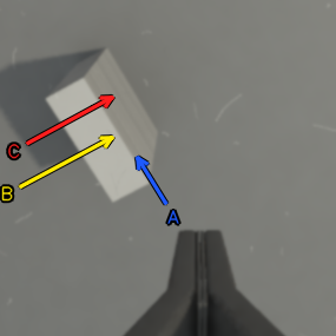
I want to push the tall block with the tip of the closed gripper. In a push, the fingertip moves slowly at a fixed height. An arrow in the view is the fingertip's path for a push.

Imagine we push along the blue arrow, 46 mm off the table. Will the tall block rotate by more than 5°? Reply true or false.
false
